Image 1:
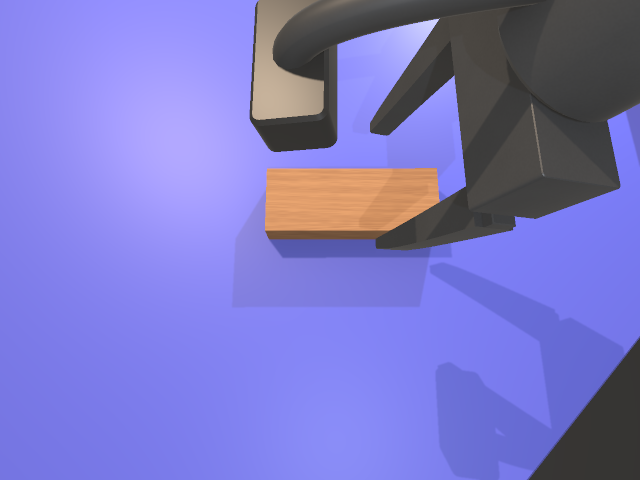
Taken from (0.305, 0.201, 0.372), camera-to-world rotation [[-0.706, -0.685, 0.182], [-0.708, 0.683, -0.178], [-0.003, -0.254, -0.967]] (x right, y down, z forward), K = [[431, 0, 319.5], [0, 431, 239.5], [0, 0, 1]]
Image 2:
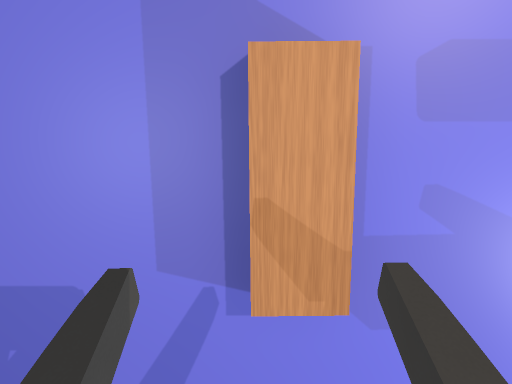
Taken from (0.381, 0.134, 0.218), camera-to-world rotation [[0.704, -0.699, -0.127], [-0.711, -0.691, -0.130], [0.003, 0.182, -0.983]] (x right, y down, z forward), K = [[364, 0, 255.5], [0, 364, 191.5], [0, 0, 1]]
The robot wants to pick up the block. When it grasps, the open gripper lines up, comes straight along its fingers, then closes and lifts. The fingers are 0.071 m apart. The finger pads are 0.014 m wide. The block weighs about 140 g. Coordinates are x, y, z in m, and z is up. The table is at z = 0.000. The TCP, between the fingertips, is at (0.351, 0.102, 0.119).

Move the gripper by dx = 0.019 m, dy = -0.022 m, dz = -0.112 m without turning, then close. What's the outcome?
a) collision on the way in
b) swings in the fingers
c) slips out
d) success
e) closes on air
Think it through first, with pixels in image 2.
Open fingertips: (244, 205) and (364, 203)
Their height above the table: 0.006 m
Way in: clear.
The fingers overlap it by 0.027 m from their tips.
Width at the pads: 0.055 m
Once gripped, the pads press on it head-on.
Weight: about 140 g
Center of mass: (298, 183)
The pads can hold that.
Answer: d
